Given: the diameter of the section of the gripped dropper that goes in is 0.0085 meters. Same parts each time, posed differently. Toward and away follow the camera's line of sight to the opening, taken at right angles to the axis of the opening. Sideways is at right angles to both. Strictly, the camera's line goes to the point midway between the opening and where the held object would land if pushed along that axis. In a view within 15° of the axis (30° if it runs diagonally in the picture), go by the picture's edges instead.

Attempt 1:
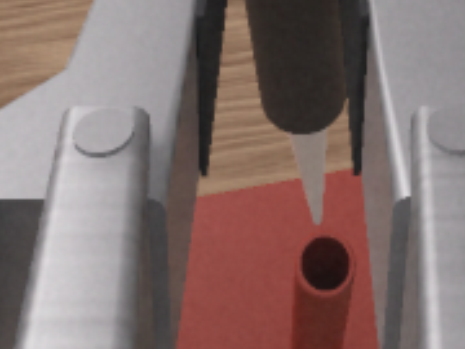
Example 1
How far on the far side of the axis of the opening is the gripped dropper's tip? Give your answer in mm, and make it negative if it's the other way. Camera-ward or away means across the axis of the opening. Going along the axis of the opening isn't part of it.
2.9
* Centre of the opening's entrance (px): (325, 263)
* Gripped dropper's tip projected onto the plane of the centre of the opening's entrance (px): (315, 246)

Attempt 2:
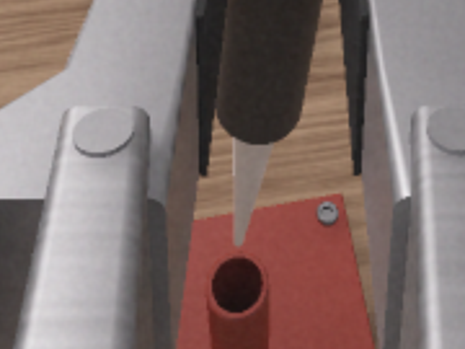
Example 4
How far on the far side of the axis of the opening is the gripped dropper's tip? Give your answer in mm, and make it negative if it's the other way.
2.6
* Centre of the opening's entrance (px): (237, 284)
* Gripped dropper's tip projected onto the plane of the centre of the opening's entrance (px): (239, 269)

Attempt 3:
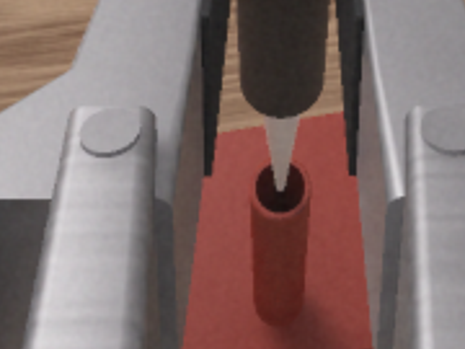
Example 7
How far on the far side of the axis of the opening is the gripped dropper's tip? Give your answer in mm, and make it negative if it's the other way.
0.0
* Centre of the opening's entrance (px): (280, 186)
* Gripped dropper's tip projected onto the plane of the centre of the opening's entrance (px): (280, 186)

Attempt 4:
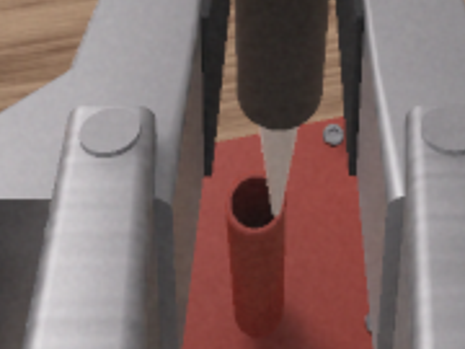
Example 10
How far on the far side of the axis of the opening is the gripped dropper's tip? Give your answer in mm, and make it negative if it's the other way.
-4.1
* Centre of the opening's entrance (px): (255, 201)
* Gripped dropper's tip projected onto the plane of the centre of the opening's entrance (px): (276, 222)

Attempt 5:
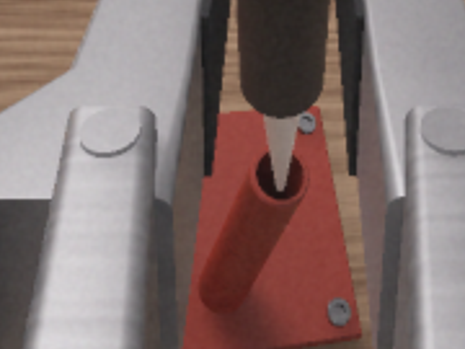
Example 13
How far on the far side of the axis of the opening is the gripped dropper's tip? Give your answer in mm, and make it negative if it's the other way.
-2.2
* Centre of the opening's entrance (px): (280, 174)
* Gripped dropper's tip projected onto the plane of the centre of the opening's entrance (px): (280, 187)

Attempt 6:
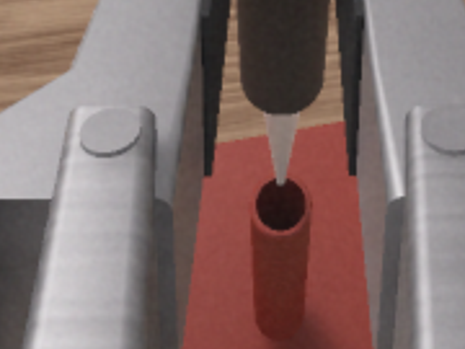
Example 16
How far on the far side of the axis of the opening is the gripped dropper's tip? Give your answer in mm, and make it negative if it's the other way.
4.1
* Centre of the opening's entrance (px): (280, 203)
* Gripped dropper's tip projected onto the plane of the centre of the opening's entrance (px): (280, 182)

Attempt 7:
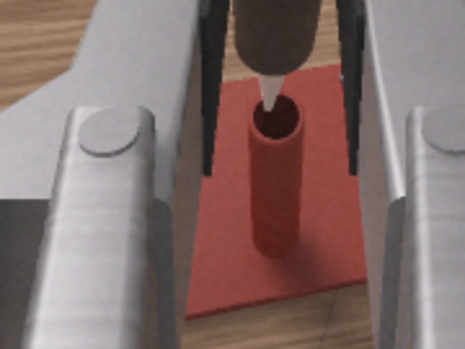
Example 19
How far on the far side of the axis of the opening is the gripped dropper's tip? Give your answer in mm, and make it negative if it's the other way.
0.7
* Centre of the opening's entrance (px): (276, 116)
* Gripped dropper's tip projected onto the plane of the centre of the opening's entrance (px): (268, 113)

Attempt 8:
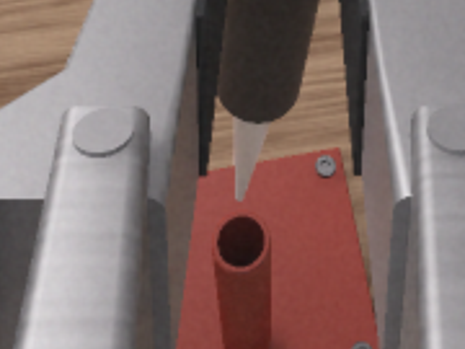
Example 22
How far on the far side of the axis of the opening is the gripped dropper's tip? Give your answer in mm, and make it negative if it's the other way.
1.4
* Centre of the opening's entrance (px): (241, 241)
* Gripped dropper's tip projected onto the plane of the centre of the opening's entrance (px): (241, 233)
